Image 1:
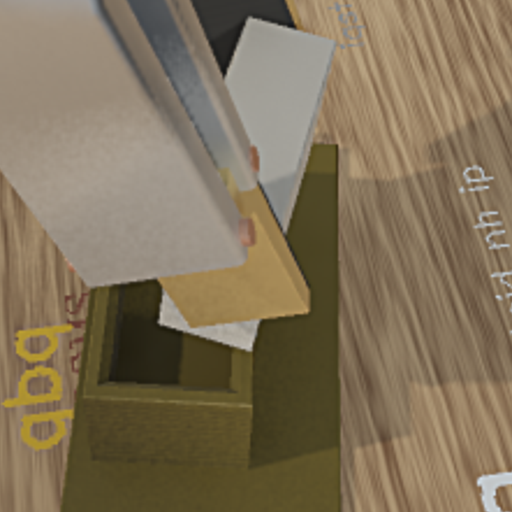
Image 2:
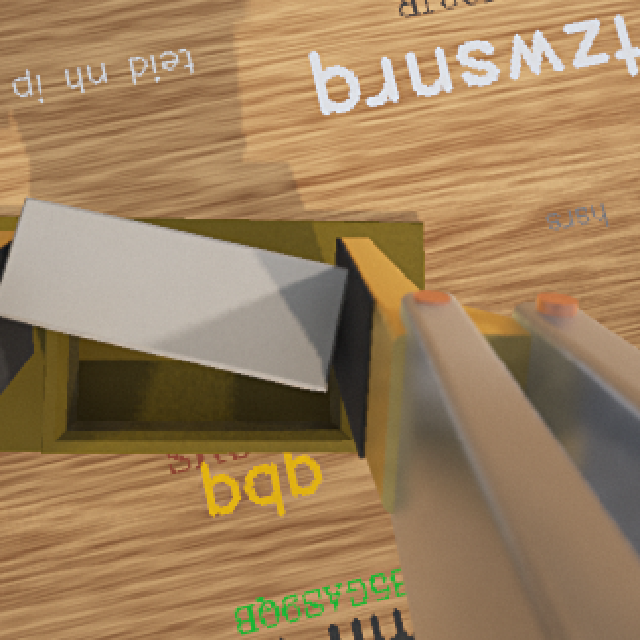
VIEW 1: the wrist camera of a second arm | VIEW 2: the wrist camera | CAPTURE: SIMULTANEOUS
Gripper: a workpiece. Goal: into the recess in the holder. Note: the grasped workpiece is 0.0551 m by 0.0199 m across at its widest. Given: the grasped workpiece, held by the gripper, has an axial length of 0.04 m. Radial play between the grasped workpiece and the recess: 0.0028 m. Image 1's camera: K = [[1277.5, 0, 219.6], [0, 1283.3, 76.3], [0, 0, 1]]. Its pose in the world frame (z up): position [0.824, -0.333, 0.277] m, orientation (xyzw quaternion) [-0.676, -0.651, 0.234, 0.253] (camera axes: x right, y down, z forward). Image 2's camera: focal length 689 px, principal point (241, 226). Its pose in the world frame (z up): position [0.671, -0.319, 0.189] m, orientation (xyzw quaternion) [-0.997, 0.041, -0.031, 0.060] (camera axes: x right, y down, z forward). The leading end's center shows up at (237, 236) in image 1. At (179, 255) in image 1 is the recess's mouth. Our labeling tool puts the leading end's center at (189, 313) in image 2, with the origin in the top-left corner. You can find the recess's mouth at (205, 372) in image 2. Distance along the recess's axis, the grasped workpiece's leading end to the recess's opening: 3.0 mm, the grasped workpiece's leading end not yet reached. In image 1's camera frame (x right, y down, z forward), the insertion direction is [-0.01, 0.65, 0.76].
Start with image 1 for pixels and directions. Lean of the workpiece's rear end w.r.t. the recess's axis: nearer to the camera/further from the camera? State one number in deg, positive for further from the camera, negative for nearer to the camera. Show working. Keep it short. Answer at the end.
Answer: If it were straight, the workpiece would be seen about 33° from end-on
It's seen about 37° from end-on
Its rear end leans 37 - 33 = 4° further from the camera, so its leading end points nearer to the camera
Answer: 4
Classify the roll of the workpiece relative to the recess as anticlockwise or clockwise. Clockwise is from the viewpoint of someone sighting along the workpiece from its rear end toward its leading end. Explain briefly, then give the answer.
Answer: Across its leading end, its midline runs from (197, 225) to (278, 248)
Matched to the recess, that would run from (195, 232) to (279, 241)
So it's rolled about 13° clockwise
Answer: clockwise
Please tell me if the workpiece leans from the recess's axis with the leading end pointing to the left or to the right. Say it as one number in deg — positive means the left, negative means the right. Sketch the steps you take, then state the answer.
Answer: Leading end at (237, 236)
30 mm back along its center line: (255, 149)
If it were straight, that would be at (241, 155)
The difference has a component of 14.5 px to the right
At about 4.88 px/mm, that's 14.5 / 4.88 = 3.0 mm
Its rear end leans asin(3.0 / 30) = 6° that way, so its leading end points to the left
Answer: 6
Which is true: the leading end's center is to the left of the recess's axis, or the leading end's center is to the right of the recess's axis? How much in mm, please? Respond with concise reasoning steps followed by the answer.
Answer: Leading end at (237, 236), recess at (179, 255)
Gap along the axis ≈ 3.0 mm
Pushed straight in, it lands at (237, 244)
Its miss has a component of 57.7 px to the right
Scale that way ≈ 4.48 px/mm
Offset = 57.7 / 4.48 = 12.9 mm
Answer: right, 12.9 mm
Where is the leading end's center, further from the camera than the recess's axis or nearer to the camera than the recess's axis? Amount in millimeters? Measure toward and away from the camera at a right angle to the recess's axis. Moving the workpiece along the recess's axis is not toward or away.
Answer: further, 3.1 mm
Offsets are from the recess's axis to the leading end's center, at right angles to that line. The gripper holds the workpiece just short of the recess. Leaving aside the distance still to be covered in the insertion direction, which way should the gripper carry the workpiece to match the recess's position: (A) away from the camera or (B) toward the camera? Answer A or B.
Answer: B
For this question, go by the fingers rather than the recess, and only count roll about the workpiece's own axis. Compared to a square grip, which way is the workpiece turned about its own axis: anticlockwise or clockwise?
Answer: clockwise
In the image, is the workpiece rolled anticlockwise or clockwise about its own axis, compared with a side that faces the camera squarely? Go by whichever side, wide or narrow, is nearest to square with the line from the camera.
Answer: clockwise
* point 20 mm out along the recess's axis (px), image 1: (178, 203)
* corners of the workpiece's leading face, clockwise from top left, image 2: (82, 245), (320, 299), (302, 385), (58, 328)
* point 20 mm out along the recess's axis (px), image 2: (206, 381)
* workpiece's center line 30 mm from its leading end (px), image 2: (176, 297)
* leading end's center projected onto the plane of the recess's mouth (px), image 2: (190, 313)
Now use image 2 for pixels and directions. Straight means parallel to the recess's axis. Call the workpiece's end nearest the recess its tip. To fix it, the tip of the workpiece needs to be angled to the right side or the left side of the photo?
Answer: It needs to be angled to the left side.
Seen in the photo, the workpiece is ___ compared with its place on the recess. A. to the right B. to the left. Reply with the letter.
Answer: B
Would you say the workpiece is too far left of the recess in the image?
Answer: Yes
